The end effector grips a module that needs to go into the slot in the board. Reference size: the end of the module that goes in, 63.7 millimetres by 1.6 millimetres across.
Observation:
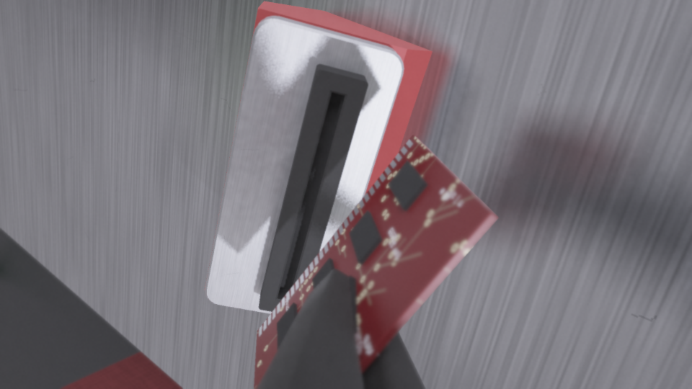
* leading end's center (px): (333, 239)
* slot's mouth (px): (308, 207)
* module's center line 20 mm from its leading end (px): (343, 281)
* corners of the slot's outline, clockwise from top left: (331, 92), (345, 96), (288, 301), (276, 299)
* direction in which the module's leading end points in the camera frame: [-0.13, -0.36, 0.93]
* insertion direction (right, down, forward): [-0.06, -0.43, 0.90]
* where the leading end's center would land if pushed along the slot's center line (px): (330, 204)
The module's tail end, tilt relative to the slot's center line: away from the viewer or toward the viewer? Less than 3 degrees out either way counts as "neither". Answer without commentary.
toward
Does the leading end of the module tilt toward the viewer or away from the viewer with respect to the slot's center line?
away
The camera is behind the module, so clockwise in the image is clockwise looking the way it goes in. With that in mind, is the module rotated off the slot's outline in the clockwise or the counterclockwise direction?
It's rotated off in the clockwise direction.
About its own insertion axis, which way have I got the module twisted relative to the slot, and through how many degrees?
Clockwise, through 22 degrees.
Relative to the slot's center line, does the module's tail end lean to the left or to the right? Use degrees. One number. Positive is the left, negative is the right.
-4
